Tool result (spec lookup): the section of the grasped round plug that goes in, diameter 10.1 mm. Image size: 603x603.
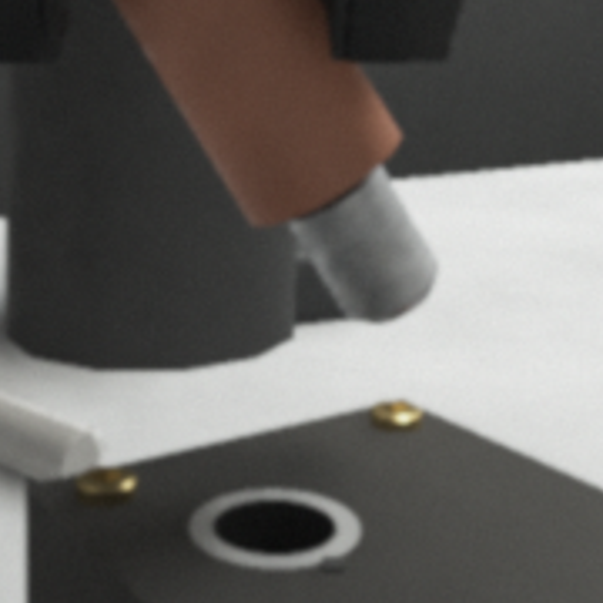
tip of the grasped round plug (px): (400, 301)
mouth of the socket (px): (274, 526)
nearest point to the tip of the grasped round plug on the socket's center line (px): (274, 340)
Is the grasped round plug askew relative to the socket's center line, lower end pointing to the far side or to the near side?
far side
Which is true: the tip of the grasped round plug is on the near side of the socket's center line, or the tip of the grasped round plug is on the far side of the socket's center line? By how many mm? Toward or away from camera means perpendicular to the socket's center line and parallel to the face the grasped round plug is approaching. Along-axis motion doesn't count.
far side, 14 mm
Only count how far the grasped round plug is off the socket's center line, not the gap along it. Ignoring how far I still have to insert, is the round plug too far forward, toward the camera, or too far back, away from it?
It's too far back.
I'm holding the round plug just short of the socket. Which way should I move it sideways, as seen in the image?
Left.
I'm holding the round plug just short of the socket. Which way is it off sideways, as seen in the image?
Right.
